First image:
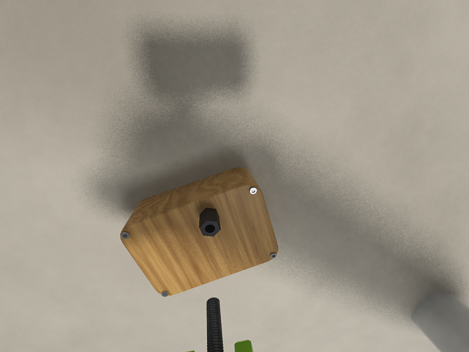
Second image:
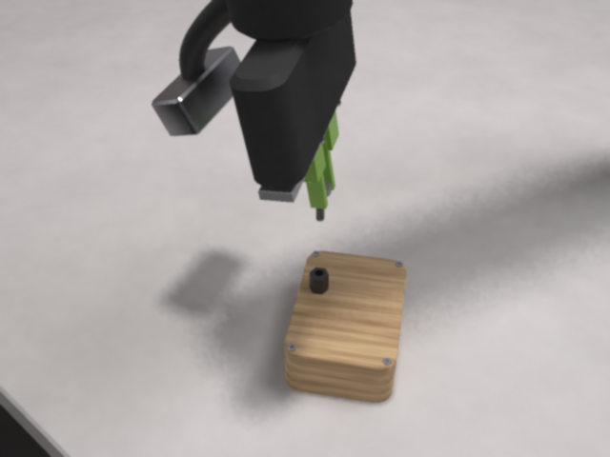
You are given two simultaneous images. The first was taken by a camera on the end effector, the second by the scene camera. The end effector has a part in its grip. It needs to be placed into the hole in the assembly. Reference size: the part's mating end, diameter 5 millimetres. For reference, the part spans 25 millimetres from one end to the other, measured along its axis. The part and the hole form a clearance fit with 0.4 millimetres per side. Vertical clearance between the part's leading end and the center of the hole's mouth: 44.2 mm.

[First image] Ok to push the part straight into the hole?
Yes. It's lined up and straight, so slide it straight in.
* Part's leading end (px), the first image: (213, 301)
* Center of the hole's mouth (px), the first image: (210, 228)
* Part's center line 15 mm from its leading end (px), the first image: (215, 349)
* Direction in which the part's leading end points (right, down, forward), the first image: [-0.14, -0.36, 0.92]
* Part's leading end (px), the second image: (320, 219)
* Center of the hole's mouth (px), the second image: (319, 273)
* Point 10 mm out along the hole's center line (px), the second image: (319, 261)
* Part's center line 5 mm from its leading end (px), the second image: (320, 212)
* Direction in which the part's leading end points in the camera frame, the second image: [0.00, 0.76, 0.65]
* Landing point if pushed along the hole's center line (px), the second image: (319, 273)
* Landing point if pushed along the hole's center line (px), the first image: (209, 228)
